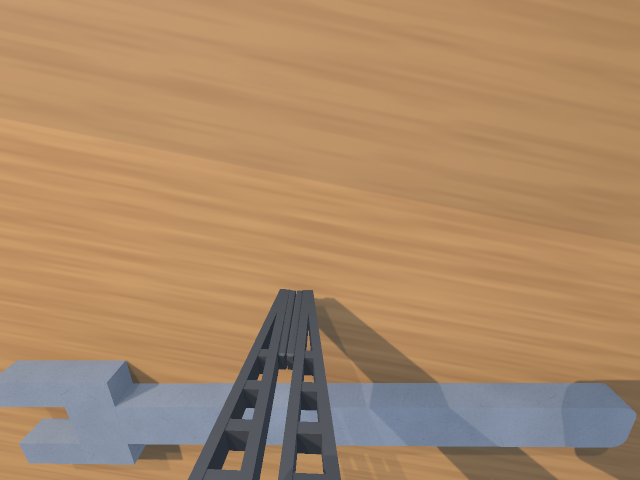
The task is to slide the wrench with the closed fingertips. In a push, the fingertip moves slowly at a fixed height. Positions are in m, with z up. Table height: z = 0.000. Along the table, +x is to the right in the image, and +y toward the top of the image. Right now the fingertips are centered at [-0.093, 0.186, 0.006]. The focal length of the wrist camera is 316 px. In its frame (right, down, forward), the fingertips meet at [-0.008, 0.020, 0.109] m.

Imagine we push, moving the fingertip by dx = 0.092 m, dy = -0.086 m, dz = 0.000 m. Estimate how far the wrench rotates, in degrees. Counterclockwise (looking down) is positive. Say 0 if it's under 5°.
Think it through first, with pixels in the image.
The push goes from [296, 296] to [513, 473].
In the image, it goes mostly right.
The center of mass is at [281, 413].
The push's line passes above the center of mass.
Pushing right, above the center of mass, turns it clockwise.
Answer: -17

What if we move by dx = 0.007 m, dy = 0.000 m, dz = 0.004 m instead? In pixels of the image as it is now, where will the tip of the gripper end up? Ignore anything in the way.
[317, 303]

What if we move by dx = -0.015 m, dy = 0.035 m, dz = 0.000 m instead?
[245, 196]

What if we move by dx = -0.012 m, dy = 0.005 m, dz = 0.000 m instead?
[261, 284]

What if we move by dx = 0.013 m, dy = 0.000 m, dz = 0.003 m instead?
[335, 301]
